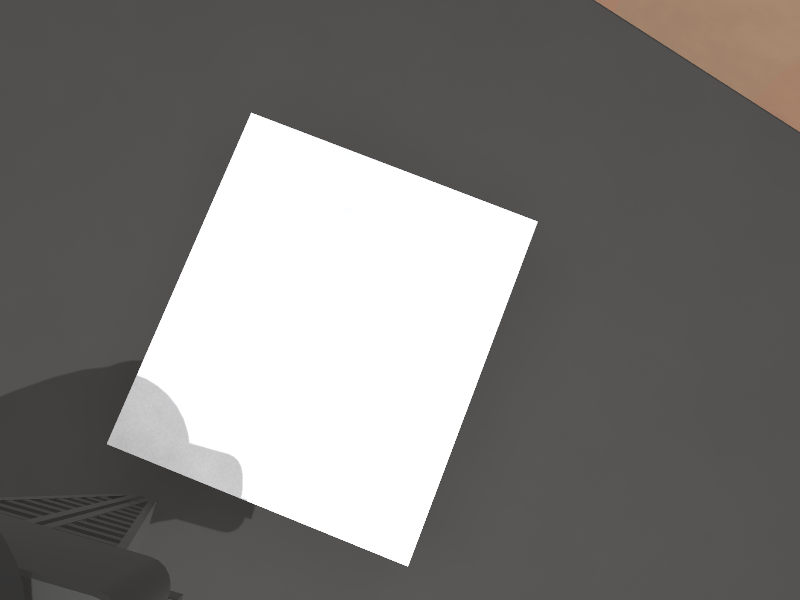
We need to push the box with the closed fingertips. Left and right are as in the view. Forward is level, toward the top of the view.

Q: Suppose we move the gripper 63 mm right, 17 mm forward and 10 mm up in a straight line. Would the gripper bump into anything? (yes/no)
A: yes
